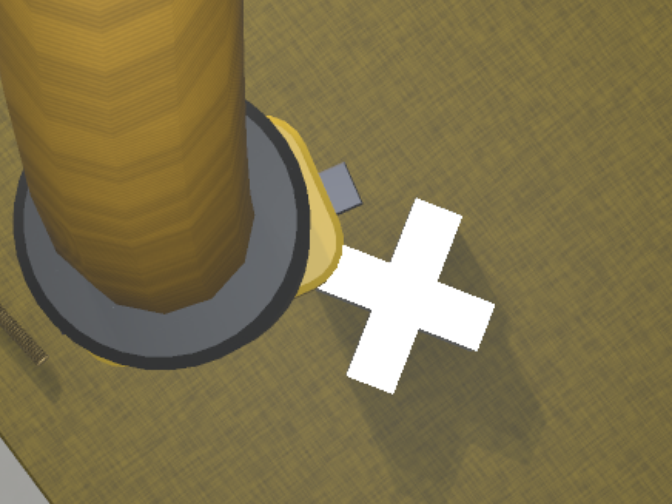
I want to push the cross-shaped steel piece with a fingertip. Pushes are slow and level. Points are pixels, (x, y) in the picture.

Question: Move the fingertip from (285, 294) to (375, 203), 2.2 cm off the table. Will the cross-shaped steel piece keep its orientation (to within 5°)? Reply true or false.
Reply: false
